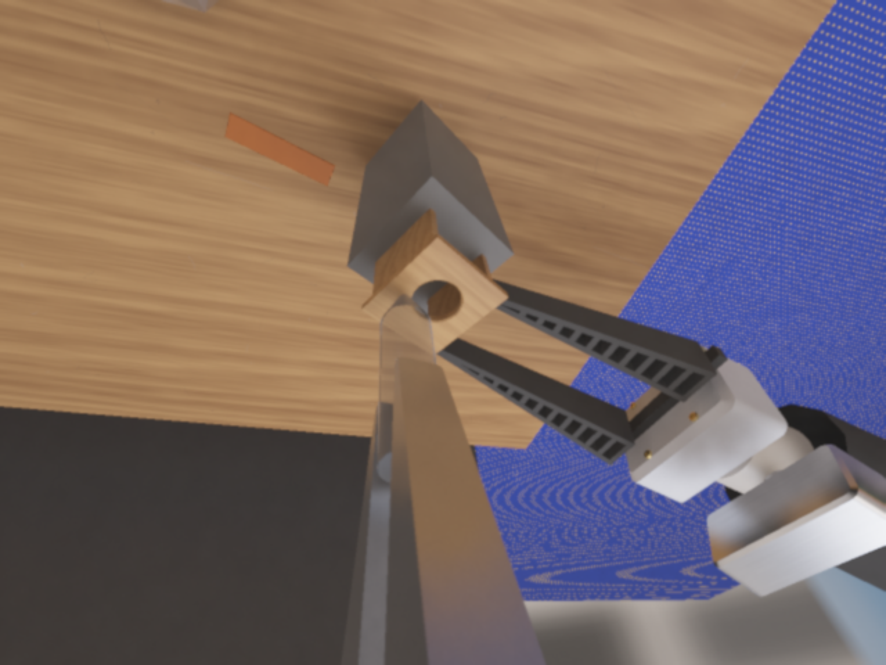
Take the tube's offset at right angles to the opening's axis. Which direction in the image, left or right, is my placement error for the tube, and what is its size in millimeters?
Left, 12 mm
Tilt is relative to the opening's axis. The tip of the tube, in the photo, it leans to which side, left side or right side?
left
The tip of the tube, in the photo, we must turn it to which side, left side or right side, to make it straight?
right
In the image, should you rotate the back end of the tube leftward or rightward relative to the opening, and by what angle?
Leftward, 2°
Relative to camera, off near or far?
Near
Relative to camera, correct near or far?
Far
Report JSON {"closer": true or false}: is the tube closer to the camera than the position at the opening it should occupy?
{"closer": true}
